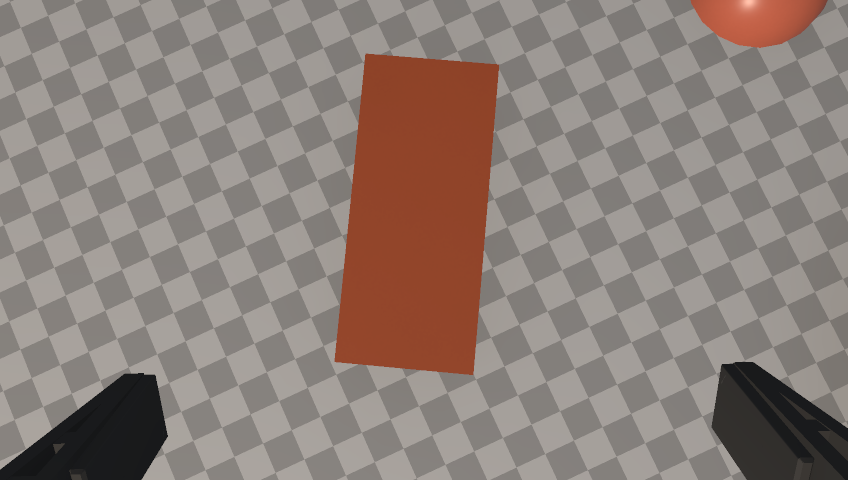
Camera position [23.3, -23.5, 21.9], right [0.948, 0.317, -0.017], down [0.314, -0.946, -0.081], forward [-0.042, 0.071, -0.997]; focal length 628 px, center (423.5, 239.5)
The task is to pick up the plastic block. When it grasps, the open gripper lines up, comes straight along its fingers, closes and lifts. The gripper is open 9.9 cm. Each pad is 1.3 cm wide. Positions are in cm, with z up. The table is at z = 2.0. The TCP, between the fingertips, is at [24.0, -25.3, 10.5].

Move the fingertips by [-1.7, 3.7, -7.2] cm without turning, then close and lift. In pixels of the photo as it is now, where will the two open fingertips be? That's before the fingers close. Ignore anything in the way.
[256, 223] and [588, 215]

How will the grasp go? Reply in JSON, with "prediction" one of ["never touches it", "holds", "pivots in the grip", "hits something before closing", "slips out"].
{"prediction": "holds"}
